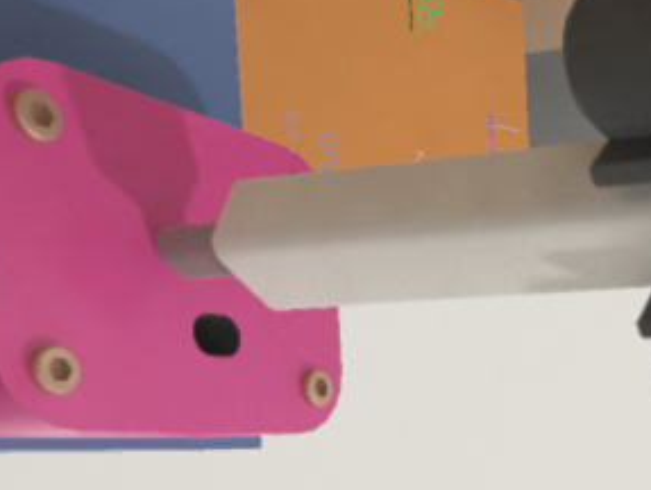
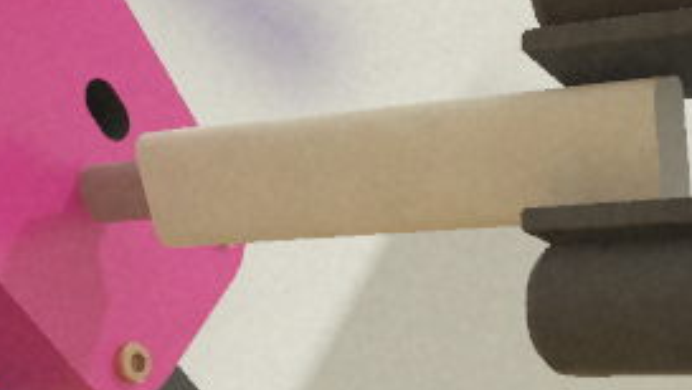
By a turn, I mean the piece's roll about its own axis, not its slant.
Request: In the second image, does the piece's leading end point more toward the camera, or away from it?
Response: away

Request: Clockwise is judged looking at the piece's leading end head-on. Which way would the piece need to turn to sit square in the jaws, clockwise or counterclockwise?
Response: counterclockwise

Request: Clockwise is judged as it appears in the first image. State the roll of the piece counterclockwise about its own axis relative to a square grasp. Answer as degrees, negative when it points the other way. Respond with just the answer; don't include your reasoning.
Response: 20
